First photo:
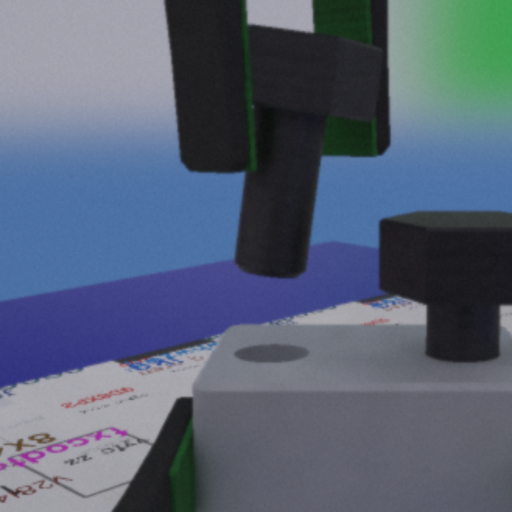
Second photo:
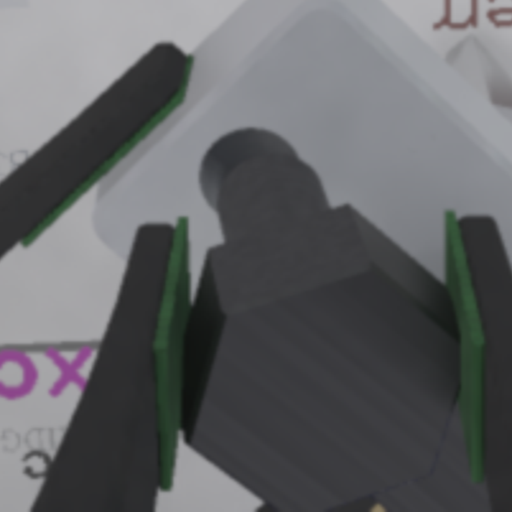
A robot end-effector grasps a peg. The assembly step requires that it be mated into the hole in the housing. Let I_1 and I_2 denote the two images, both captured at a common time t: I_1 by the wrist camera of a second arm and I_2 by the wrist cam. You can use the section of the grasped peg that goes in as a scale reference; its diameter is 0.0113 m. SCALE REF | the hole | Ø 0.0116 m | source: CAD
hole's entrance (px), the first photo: [271, 353]
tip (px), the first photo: [269, 272]
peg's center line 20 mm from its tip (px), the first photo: [285, 144]
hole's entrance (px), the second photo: [250, 176]
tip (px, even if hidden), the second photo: [269, 197]
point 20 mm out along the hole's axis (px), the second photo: [253, 254]
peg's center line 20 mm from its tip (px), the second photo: [299, 296]
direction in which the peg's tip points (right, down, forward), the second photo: [-0.18, -0.32, 0.93]
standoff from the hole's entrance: 12.0 mm
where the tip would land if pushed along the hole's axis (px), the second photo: [266, 154]
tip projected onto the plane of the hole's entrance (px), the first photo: [270, 348]

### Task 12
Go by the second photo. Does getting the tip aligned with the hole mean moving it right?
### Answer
no

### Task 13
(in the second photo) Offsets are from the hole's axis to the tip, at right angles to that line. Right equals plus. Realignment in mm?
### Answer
-1.9 mm

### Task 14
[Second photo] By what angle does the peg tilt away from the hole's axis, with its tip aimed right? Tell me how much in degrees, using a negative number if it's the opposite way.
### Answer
-7

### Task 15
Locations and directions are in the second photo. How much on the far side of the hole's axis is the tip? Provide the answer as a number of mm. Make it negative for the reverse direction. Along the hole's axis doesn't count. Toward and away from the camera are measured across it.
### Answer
-2.5

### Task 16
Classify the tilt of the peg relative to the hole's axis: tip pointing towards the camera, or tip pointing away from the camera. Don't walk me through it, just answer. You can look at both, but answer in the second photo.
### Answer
towards

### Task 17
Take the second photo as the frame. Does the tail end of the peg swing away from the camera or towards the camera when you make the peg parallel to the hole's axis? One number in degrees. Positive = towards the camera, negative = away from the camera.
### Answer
4
